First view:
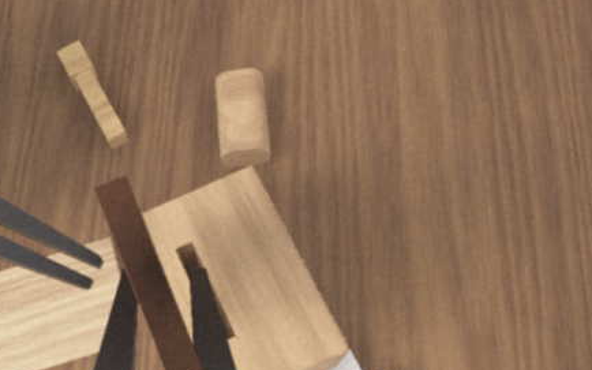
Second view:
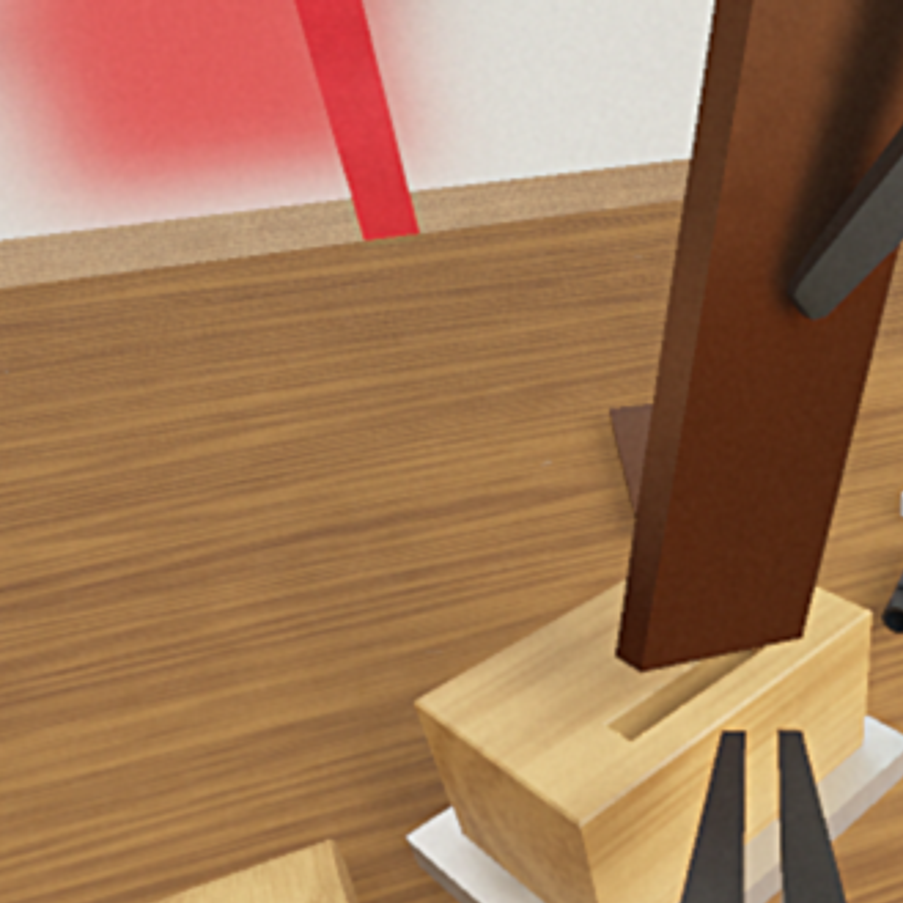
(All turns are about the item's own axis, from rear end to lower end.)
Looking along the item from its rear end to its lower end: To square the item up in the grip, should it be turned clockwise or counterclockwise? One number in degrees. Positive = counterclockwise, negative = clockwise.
-21
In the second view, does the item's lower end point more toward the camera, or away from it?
away
